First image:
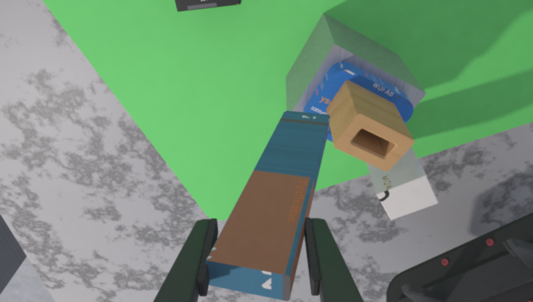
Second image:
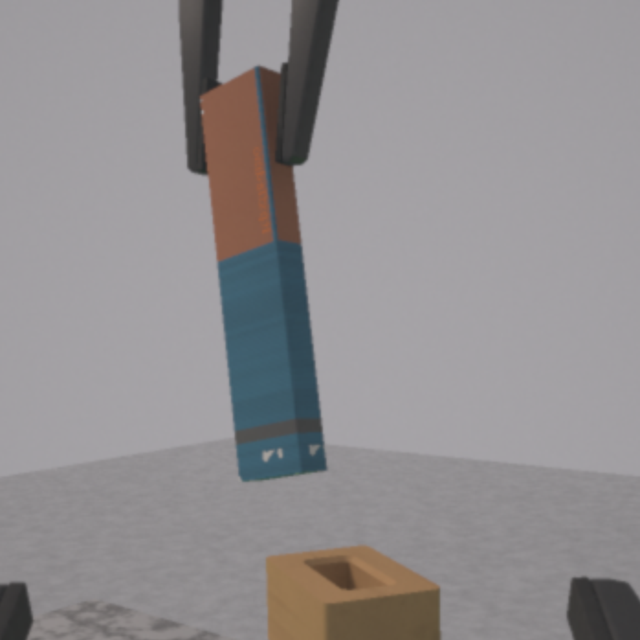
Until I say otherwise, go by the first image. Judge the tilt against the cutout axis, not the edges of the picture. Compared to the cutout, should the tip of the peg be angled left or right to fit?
Left.

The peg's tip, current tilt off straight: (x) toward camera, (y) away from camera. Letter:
y

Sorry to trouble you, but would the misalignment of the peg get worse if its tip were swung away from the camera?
Yes

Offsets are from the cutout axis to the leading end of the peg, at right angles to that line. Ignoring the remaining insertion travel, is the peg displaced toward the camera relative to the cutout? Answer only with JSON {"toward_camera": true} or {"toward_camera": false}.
{"toward_camera": true}

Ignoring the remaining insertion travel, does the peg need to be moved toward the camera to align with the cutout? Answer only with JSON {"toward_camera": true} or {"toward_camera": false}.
{"toward_camera": false}

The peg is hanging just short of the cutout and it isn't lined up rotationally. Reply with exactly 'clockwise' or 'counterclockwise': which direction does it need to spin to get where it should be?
clockwise

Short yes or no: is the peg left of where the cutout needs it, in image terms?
Yes
